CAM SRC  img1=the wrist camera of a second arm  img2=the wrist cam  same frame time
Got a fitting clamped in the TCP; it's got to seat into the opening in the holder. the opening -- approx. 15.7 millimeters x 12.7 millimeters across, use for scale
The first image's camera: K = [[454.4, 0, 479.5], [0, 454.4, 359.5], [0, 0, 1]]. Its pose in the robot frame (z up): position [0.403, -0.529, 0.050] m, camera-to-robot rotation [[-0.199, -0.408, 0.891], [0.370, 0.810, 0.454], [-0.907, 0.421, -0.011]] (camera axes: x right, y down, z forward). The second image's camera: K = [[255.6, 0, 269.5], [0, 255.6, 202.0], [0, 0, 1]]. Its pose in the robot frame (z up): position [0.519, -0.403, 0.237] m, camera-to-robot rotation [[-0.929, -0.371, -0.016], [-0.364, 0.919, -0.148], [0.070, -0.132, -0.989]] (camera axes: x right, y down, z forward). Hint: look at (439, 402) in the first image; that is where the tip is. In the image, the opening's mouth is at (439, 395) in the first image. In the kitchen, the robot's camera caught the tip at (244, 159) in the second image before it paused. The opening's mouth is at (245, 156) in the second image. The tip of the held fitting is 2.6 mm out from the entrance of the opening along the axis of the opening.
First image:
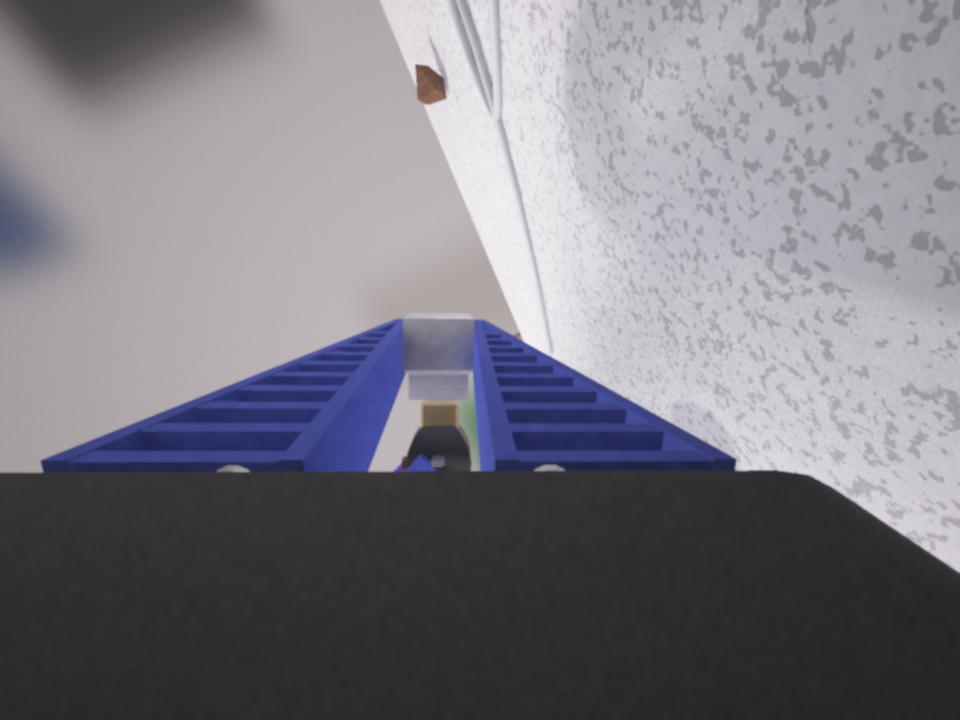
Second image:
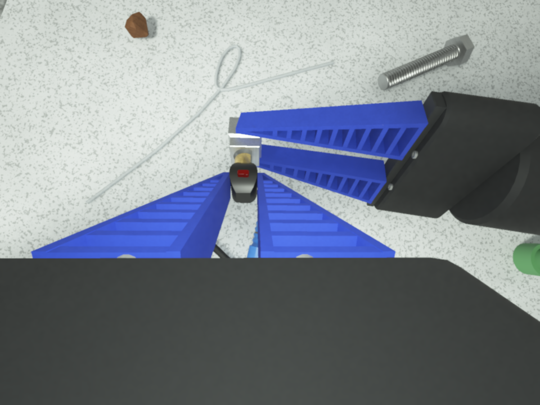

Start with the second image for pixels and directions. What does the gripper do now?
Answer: It's lined up and straight, so guide it straight in.
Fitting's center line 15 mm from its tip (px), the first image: (439, 444)
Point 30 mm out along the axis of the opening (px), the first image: (439, 478)
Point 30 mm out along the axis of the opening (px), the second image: (243, 192)
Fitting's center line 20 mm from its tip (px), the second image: (243, 183)
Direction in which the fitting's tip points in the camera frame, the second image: [-0.02, -0.84, 0.54]
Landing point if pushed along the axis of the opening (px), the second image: (245, 156)
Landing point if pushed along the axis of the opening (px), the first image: (439, 395)
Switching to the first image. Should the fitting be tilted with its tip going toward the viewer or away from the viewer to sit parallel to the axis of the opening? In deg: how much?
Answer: 0 degrees
